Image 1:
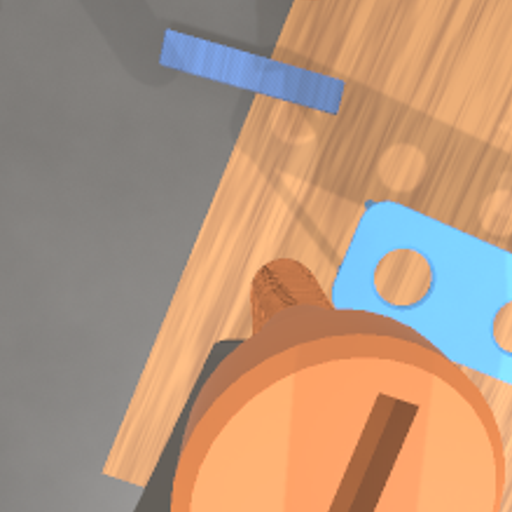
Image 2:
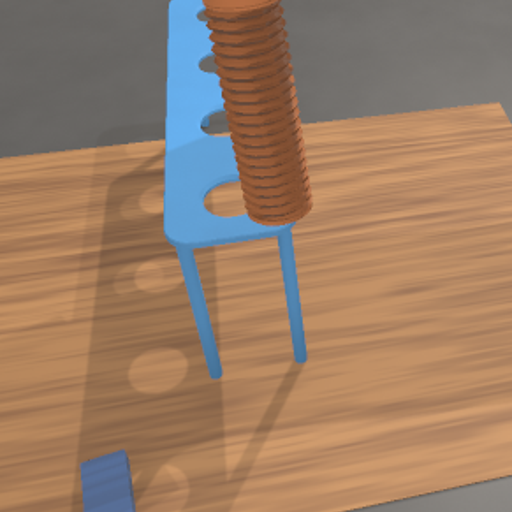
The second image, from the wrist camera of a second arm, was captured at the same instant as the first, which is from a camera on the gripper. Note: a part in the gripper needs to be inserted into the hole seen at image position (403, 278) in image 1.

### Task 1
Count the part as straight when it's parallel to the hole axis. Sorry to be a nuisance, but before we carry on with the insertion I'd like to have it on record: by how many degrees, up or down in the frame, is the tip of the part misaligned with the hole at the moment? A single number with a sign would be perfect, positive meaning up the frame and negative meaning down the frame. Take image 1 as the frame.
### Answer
+2°
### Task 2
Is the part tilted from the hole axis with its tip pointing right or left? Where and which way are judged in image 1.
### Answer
left
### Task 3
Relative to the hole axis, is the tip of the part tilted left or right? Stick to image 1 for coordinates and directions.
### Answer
left
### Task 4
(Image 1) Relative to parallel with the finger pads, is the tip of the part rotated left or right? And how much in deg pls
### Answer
left, 15°
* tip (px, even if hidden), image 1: [284, 289]
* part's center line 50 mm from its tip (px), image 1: [298, 333]
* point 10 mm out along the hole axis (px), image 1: [406, 283]
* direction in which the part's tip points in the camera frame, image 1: [-0.26, -0.18, 0.95]
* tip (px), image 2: [280, 208]
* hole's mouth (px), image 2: [232, 194]
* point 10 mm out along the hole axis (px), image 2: [228, 172]
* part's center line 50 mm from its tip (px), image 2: [251, 48]
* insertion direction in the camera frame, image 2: [-0.03, 0.77, 0.64]
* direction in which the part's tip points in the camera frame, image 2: [0.04, 0.85, 0.53]
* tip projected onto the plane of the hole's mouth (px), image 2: [287, 260]
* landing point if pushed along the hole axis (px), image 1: [289, 278]
